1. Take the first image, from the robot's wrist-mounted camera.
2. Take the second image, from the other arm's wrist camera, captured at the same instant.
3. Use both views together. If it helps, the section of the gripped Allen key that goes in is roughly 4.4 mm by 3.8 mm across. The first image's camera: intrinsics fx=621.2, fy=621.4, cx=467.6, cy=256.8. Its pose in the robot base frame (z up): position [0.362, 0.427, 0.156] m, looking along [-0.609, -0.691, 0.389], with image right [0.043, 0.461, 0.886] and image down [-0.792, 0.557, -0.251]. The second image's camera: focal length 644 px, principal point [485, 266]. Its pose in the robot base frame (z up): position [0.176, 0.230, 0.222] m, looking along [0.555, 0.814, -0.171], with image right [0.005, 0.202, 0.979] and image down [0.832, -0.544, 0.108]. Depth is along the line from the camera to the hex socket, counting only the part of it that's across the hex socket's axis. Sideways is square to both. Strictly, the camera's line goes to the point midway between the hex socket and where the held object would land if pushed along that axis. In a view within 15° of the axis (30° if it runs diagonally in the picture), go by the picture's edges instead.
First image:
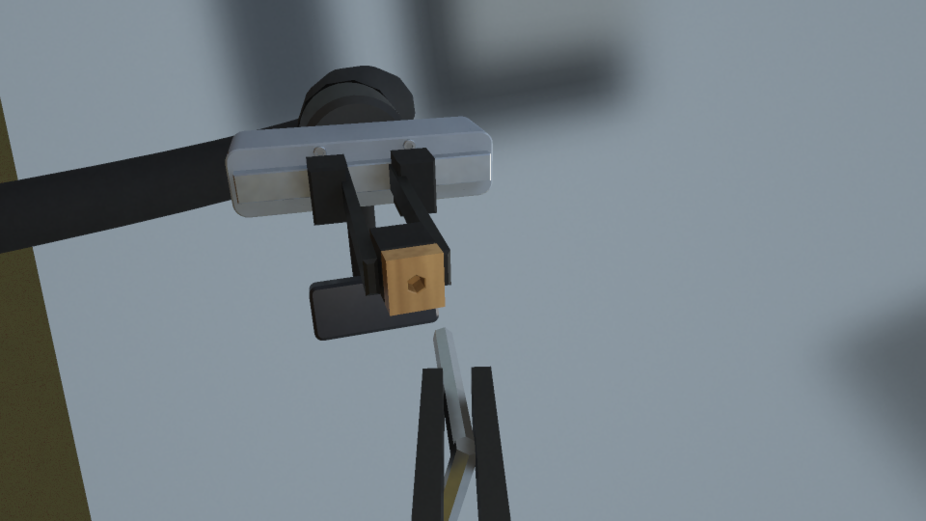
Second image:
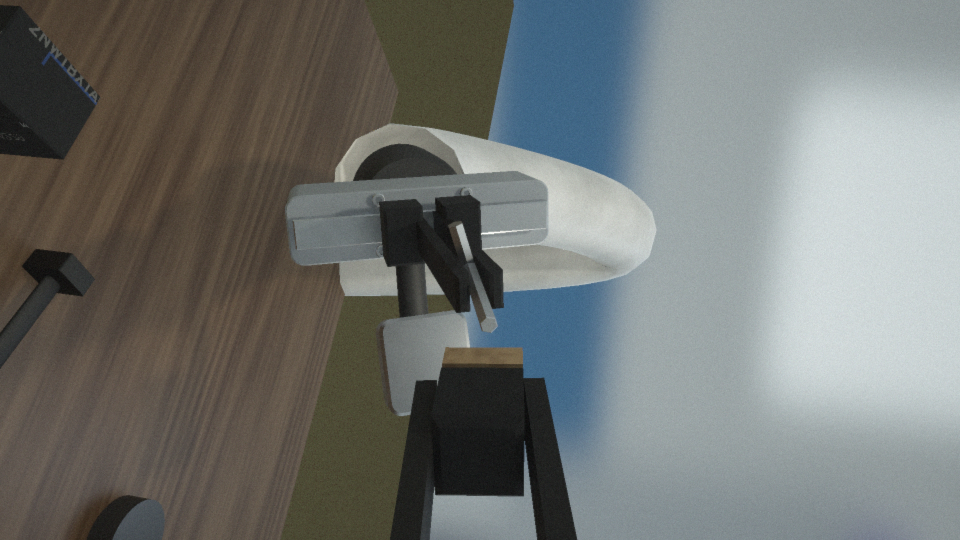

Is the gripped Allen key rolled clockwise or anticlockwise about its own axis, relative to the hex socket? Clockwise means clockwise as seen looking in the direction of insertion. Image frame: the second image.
Clockwise

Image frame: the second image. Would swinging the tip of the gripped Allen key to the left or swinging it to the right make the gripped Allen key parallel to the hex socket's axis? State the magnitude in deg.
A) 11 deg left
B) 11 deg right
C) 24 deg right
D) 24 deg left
A

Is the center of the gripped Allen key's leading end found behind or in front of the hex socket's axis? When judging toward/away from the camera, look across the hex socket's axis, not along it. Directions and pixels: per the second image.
In front

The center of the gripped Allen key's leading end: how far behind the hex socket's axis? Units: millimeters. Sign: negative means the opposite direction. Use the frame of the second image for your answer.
-1

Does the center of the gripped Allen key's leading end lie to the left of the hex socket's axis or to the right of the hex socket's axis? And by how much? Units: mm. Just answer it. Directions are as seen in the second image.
0 mm
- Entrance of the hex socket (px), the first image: [416, 284]
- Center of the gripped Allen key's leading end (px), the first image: [442, 335]
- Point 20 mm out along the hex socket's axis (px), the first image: [438, 323]
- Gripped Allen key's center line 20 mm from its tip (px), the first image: [452, 391]
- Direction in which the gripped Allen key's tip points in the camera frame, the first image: [-0.13, -0.41, 0.90]
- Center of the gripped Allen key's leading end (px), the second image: [488, 325]
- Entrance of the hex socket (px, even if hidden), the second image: [484, 383]
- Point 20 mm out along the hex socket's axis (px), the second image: [488, 336]
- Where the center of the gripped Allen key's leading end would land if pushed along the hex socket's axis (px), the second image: [484, 377]
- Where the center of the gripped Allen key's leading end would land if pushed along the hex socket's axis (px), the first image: [416, 289]
